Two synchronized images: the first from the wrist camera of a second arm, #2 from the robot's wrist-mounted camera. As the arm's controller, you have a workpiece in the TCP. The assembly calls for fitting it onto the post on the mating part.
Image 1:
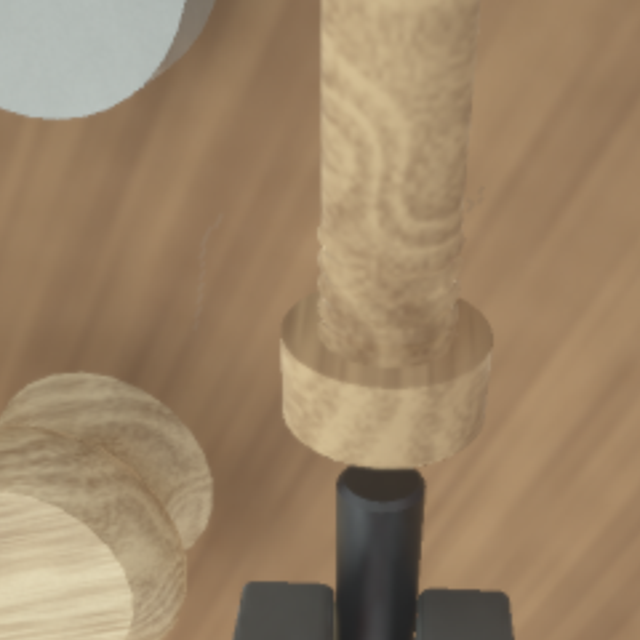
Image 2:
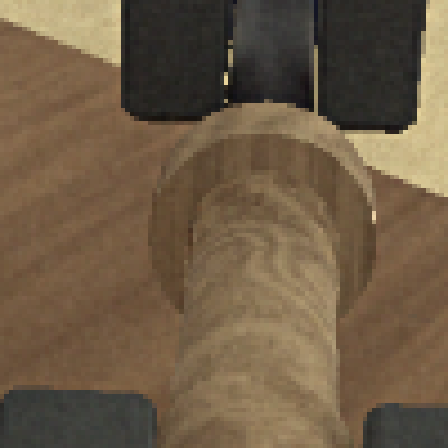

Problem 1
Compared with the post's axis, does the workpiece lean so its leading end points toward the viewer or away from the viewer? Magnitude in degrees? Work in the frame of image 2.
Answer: 0°
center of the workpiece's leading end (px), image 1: (384, 410)
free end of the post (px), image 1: (381, 478)
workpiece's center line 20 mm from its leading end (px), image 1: (393, 193)
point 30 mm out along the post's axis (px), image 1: (394, 163)
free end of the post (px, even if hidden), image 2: (266, 174)
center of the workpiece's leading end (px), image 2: (264, 205)
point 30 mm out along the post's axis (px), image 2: (258, 318)
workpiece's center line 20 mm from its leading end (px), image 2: (259, 304)
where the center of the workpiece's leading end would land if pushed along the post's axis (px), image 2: (266, 173)
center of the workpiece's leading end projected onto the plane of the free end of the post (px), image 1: (381, 479)
